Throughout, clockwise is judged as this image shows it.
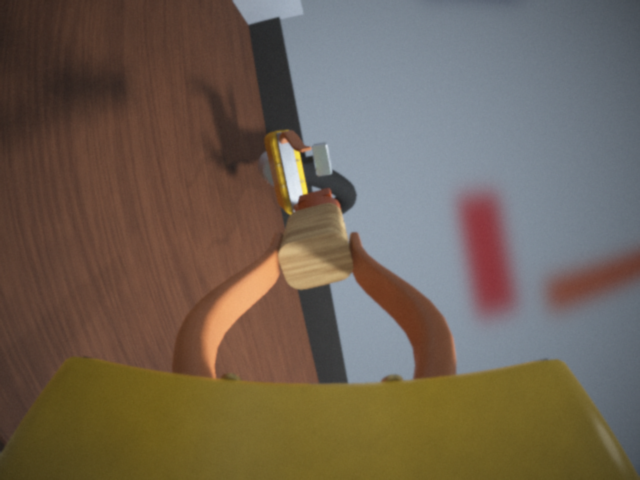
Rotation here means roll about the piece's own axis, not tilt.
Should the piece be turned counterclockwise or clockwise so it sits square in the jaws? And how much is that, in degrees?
Clockwise, 15°

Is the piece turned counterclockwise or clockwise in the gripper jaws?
Counterclockwise
